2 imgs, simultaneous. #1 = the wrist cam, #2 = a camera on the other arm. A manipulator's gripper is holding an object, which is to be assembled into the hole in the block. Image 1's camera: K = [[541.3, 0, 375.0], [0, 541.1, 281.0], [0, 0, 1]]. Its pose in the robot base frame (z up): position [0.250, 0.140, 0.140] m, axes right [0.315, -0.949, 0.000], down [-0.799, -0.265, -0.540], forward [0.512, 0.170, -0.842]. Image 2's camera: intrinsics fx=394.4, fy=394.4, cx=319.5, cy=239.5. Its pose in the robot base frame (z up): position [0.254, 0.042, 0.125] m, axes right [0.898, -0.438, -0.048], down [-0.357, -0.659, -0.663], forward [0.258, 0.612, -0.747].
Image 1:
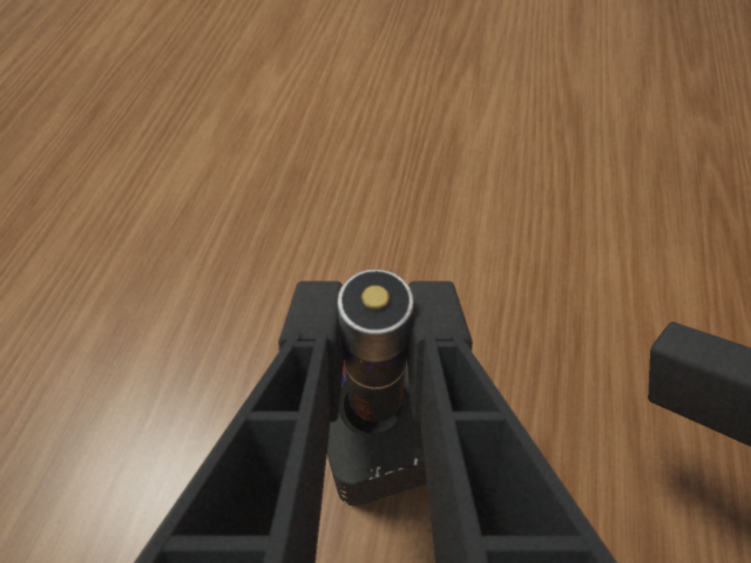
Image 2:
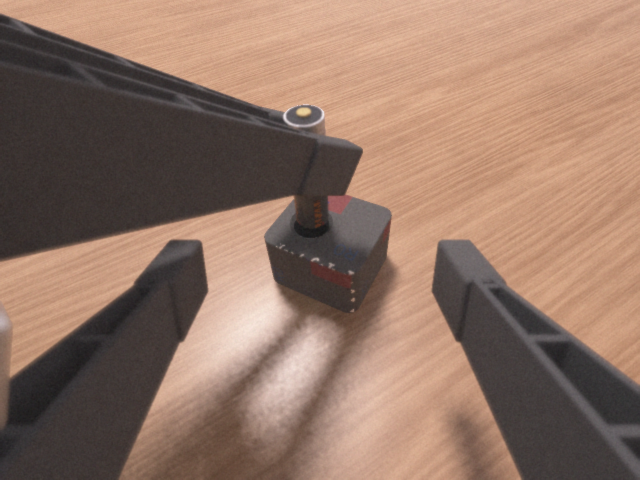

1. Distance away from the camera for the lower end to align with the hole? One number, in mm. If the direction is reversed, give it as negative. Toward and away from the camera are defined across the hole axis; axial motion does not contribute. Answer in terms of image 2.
0

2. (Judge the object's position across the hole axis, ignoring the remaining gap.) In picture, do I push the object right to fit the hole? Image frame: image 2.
No

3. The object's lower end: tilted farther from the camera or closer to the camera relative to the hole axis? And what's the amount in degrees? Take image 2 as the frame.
0°
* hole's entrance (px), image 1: (373, 402)
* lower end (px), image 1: (375, 396)
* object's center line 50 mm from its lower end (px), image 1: (375, 299)
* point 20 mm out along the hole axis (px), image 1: (372, 372)
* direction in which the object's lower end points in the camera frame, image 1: [0.00, 0.54, 0.84]
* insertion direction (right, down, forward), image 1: [0.00, 0.54, 0.84]
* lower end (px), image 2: (312, 217)
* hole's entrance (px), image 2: (311, 222)
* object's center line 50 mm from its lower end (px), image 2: (303, 114)
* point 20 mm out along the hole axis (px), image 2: (308, 188)
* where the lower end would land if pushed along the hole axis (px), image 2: (313, 222)
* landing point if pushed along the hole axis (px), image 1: (375, 400)
